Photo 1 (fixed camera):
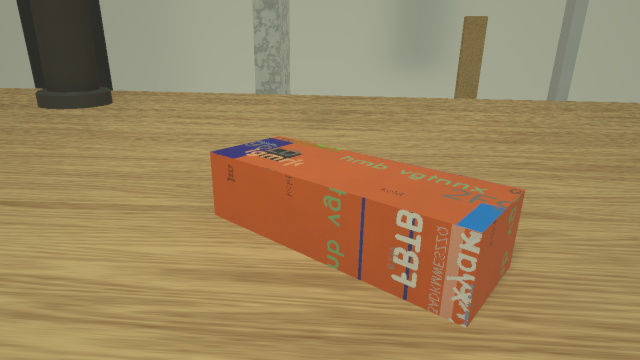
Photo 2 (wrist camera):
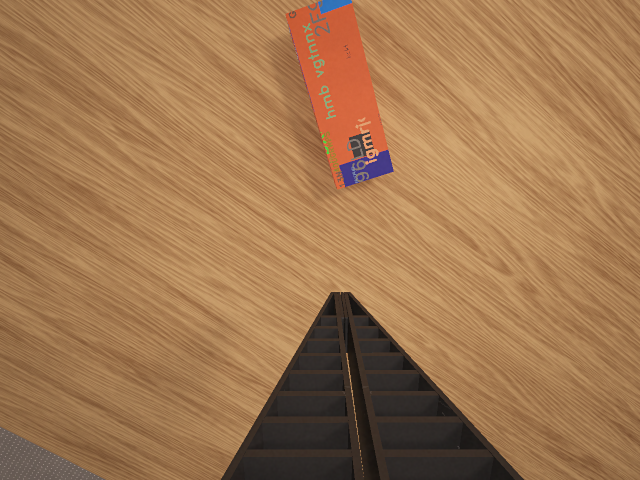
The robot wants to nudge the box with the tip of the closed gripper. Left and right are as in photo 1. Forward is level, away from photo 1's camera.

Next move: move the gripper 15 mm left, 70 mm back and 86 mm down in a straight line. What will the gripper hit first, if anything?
Nothing
